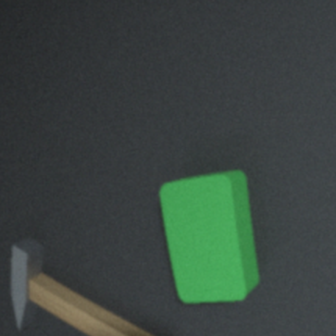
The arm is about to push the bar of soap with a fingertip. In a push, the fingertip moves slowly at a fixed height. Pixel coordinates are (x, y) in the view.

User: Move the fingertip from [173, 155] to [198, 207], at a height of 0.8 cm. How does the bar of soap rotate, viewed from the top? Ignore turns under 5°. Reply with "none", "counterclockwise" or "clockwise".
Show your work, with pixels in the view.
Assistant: In the view, it goes mostly down.
The center of mass is at [209, 237].
The push's line passes through the center of mass.
Pushing down, through the center of mass, slides it with almost no turn.
Answer: none
